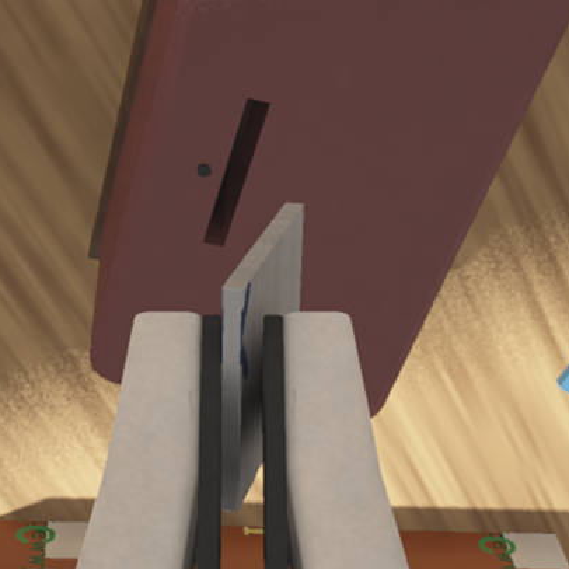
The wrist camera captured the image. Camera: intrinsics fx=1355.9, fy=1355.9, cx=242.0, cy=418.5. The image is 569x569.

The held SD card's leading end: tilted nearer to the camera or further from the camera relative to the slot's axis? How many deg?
Further, 22 deg
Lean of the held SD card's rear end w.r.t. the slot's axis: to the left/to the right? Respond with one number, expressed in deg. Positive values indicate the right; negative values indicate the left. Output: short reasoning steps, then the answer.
Leading end at [291, 300]
30 mm back along its center line: [234, 396]
If it were straight, that would be at [300, 490]
The difference has a component of 63.2 px to the left
At about 9.8 px/mm, that's 63.2 / 9.8 = 6.4 mm
Its rear end leans asin(6.4 / 30) = 12° that way, so its leading end points to the right
So: -12
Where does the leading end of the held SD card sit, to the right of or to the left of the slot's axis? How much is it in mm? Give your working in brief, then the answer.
Leading end at [291, 300], slot at [235, 176]
Gap along the axis ≈ 31.5 mm
Pushed straight in, it lands at [284, 147]
Its miss has a component of 49.7 px to the right
Scale that way ≈ 7.31 px/mm
Offset = 49.7 / 7.31 = 6.8 mm
So: Right, 6.8 mm
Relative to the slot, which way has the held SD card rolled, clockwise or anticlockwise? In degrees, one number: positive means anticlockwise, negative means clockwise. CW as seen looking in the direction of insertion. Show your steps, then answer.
Across its leading end, its midline runs from [282, 299] to [299, 301]
Matched to the slot, that would run from [283, 297] to [299, 303]
So it's rolled about 16° anticlockwise
So: 16
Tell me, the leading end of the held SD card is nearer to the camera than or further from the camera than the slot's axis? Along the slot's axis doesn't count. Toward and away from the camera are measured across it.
Nearer
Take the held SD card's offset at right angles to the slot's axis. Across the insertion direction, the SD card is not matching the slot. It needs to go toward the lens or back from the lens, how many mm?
Back from the lens, 4.5 mm.
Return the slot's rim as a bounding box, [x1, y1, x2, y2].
[202, 97, 270, 247]
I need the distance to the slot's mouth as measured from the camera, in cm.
19.0 cm
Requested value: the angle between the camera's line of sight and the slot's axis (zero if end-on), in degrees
36 deg
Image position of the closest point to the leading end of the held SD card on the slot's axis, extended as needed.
[235, 329]
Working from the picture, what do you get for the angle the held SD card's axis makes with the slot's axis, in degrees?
26 deg
